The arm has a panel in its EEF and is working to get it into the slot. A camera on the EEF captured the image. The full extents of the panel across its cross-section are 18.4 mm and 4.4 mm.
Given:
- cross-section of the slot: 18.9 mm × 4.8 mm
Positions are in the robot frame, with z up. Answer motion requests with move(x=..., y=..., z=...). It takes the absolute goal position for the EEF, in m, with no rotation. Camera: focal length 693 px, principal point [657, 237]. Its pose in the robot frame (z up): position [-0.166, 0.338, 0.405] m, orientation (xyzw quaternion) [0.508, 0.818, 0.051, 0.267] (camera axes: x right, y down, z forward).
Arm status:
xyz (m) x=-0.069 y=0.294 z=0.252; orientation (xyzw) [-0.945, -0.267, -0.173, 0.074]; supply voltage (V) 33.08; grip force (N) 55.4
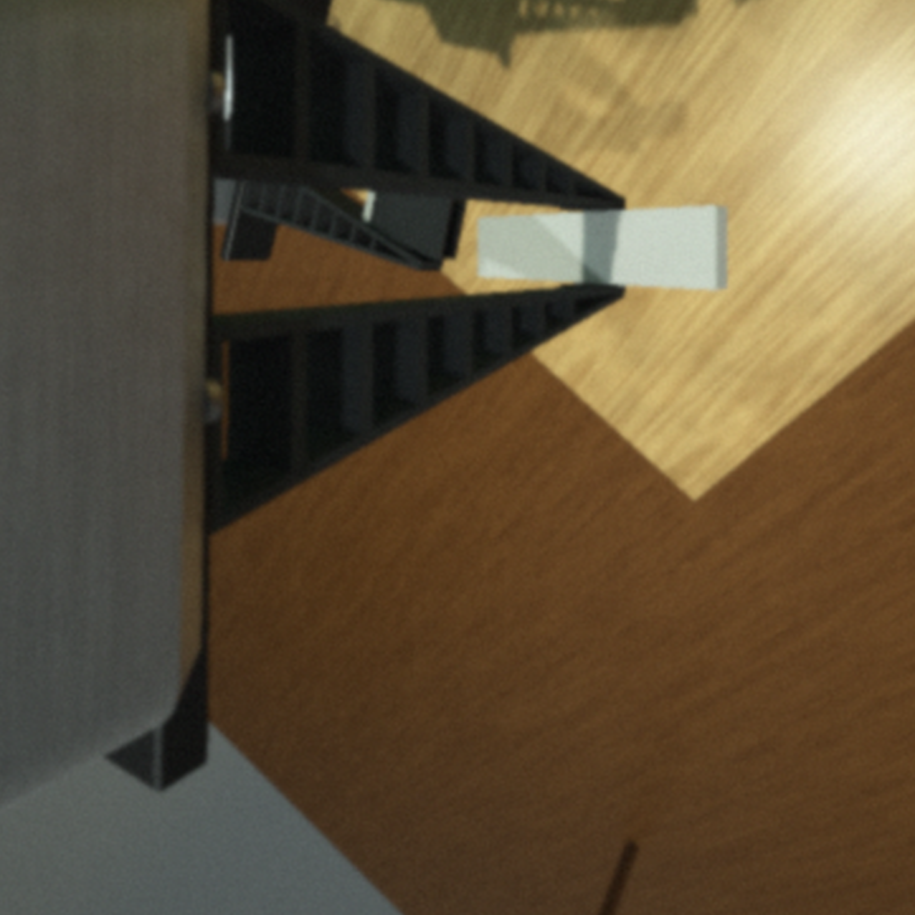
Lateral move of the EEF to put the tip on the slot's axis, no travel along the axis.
move(x=-0.068, y=0.295, z=0.247)
